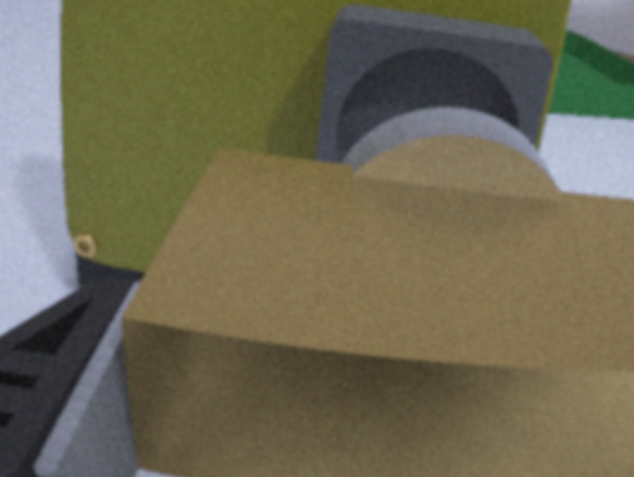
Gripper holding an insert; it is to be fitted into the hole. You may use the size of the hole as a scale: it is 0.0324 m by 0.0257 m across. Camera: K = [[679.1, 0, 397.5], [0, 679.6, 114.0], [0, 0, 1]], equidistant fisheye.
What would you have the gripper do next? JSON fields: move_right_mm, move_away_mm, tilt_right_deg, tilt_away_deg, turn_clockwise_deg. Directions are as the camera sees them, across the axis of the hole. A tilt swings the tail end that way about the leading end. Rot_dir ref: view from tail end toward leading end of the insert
{"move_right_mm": -0.1, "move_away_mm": 0.0, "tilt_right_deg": 0, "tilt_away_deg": 0, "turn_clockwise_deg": 0}
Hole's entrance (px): (428, 138)
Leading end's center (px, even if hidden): (441, 212)
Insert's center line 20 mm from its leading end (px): (454, 295)
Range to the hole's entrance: 11.9 cm
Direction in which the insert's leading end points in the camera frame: [-0.02, -0.32, 0.95]
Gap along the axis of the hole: 28.2 mm
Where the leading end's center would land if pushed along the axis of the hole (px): (429, 138)
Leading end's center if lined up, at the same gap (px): (440, 212)
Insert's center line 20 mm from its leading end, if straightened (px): (454, 295)
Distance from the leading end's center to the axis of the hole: 0.1 mm
